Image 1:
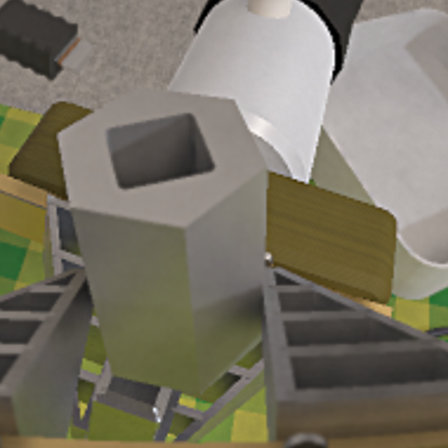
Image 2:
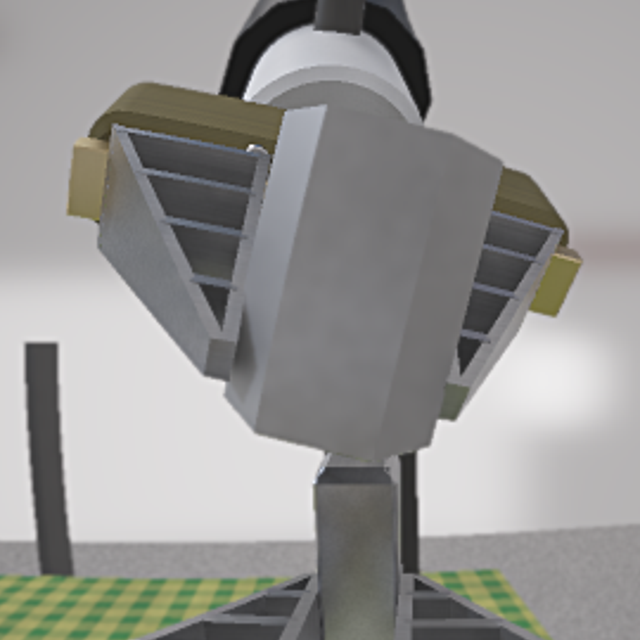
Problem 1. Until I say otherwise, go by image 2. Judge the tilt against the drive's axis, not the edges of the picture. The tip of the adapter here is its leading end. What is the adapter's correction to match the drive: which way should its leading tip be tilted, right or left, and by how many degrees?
Right, 13.9 degrees
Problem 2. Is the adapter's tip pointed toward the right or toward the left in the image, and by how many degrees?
Toward the left, 13.9°
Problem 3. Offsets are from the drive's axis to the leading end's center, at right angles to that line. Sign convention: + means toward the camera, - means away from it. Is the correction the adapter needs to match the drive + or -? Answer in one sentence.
The correction is -.
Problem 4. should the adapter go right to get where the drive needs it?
yes
